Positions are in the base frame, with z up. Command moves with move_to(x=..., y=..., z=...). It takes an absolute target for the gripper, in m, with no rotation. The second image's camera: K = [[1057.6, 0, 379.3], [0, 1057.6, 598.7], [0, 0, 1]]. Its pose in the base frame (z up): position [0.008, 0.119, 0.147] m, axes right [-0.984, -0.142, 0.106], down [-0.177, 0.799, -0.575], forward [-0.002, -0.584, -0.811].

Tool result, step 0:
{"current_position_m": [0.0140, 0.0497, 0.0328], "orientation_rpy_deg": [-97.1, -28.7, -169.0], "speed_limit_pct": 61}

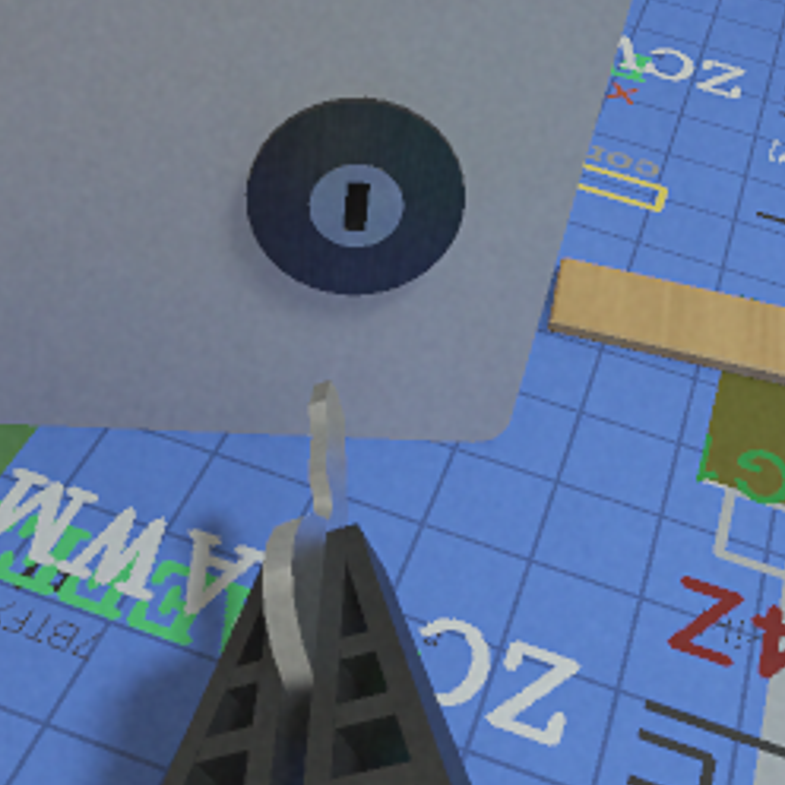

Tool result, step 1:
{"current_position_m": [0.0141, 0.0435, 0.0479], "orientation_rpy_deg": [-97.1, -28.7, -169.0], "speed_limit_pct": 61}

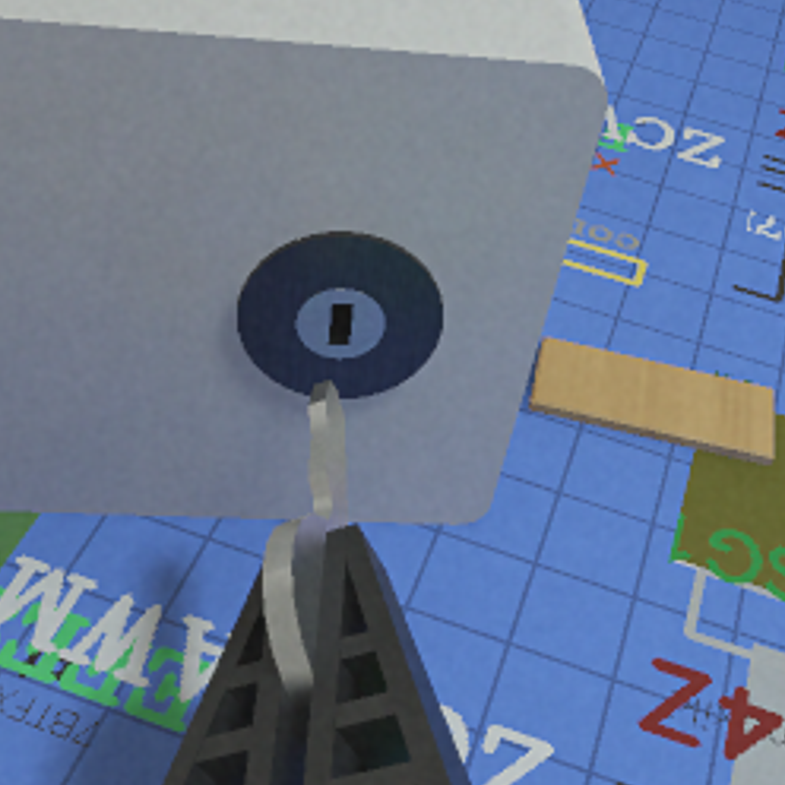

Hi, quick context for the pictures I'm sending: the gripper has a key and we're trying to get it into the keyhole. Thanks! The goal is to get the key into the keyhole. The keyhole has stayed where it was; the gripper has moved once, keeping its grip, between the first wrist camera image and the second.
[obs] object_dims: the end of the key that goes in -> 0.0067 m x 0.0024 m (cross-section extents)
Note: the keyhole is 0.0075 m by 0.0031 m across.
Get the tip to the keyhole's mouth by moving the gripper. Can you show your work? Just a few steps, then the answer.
Now at [0.0141, 0.0435, 0.0479]
Move by [0.0004, -0.0158, -0.0025]
x: 0.0141 + 0.0004 = 0.0145
y: 0.0435 - 0.0158 = 0.0277
z: 0.0479 - 0.0025 = 0.0454
Answer: move_to(x=0.0145, y=0.0277, z=0.0454)

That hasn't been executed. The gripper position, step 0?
[0.0140, 0.0497, 0.0328]

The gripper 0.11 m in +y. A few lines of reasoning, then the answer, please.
Now at [0.0141, 0.0435, 0.0479]
Move by [0.0000, 0.1100, 0.0000]
x: 0.0141 + 0.0000 = 0.0141
y: 0.0435 + 0.1100 = 0.1535
z: 0.0479 + 0.0000 = 0.0479
Answer: move_to(x=0.0141, y=0.1535, z=0.0479)
